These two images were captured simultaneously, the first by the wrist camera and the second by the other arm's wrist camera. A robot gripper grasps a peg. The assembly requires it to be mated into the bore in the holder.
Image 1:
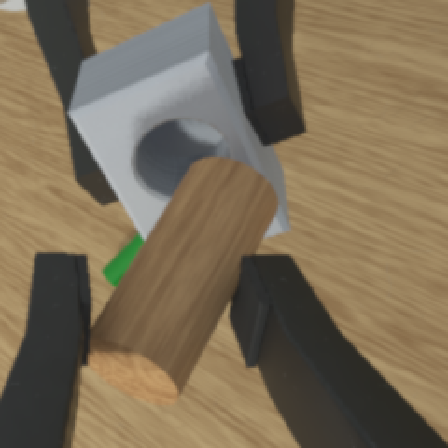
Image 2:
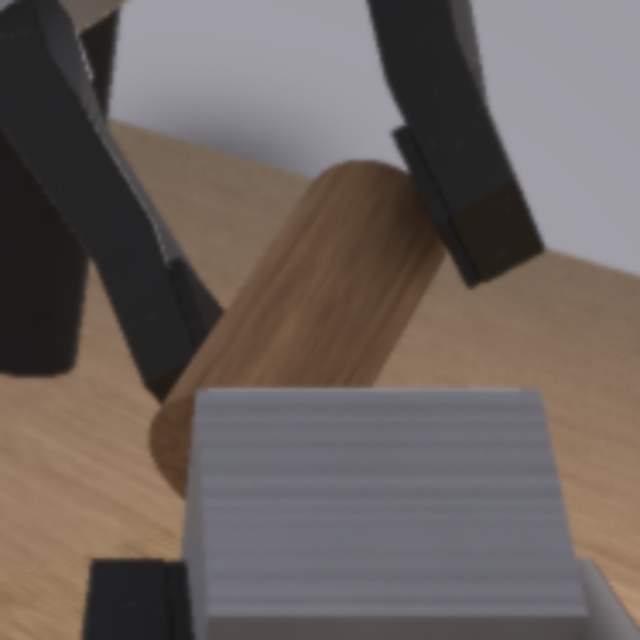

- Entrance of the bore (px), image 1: (182, 162)
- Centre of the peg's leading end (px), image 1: (231, 192)
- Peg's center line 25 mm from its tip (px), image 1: (188, 267)
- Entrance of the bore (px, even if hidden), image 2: (320, 509)
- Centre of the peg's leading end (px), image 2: (227, 465)
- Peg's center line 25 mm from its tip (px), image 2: (298, 350)
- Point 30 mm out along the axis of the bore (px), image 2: (302, 334)
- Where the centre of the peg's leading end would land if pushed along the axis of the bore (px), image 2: (231, 536)
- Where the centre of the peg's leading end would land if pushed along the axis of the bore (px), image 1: (230, 166)

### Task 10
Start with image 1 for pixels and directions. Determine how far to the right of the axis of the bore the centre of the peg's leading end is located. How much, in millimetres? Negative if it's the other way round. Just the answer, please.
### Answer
12

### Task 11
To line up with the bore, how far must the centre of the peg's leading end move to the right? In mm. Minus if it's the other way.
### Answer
-12

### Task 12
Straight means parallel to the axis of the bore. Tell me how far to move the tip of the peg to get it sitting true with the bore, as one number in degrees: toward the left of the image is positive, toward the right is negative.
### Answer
24°

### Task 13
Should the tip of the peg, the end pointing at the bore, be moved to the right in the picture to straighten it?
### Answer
No

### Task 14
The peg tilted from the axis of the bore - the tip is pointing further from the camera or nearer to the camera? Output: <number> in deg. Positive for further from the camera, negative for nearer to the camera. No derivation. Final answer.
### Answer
-15

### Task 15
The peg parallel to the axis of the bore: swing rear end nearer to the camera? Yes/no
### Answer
Yes
